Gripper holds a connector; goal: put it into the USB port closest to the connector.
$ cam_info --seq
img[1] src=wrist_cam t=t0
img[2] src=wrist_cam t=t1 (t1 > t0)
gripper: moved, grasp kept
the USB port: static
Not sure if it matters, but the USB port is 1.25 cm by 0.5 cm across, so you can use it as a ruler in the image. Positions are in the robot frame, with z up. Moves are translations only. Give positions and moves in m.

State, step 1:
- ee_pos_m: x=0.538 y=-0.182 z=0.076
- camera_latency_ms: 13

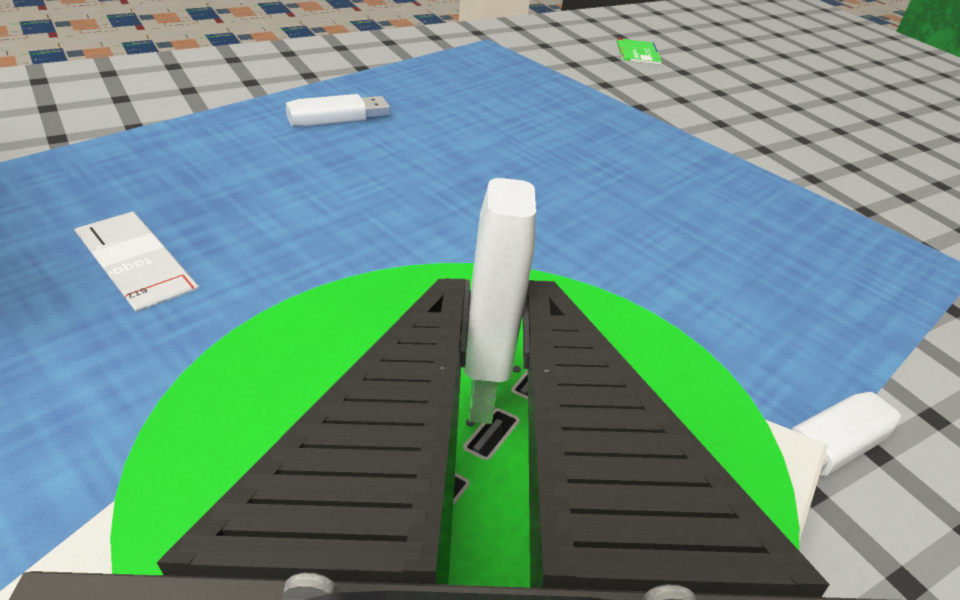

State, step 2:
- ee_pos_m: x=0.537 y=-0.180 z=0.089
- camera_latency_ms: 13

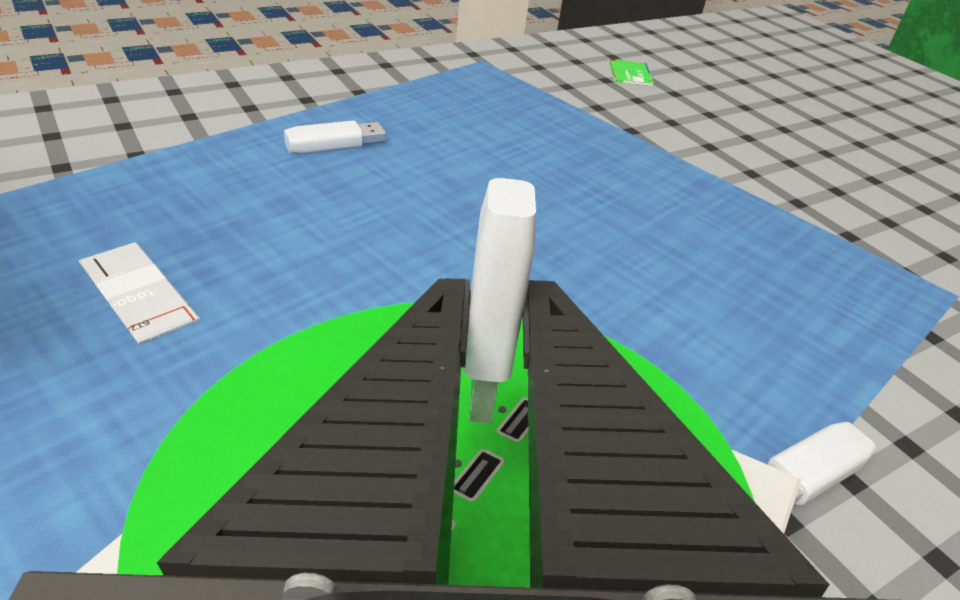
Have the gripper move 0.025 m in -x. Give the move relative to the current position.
x=-0.025 y=0.000 z=0.000
